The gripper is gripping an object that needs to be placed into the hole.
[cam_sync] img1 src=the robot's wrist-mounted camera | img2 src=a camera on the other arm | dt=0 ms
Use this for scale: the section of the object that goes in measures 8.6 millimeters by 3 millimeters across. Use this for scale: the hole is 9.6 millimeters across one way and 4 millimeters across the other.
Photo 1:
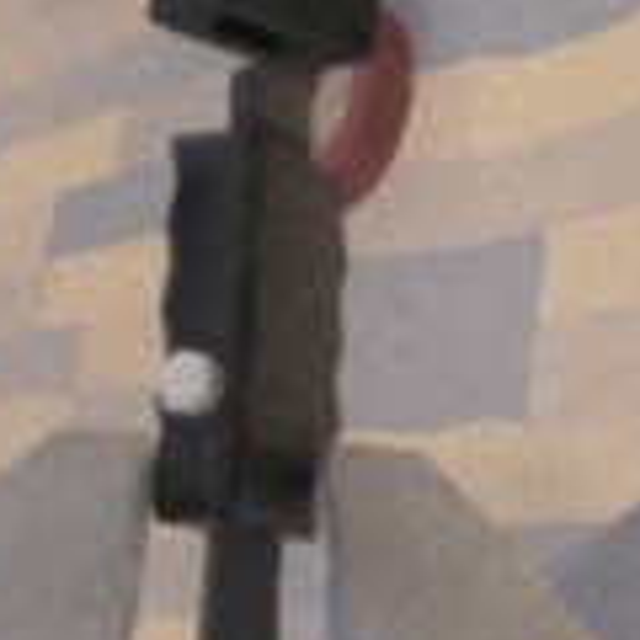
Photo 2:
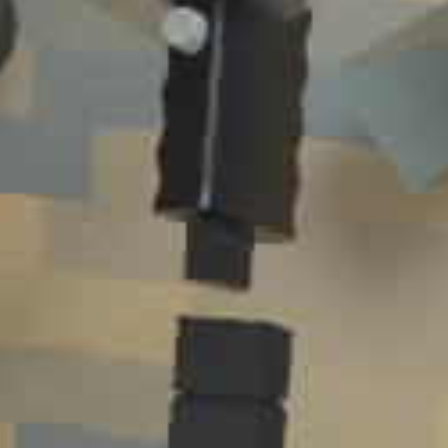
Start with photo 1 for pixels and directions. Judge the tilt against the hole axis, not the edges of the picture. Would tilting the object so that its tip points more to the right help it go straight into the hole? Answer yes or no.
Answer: yes

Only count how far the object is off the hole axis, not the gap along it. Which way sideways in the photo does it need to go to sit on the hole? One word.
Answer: left

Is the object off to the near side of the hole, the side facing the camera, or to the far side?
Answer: near

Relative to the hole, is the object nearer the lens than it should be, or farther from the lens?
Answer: Nearer

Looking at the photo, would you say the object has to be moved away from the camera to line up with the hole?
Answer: Yes
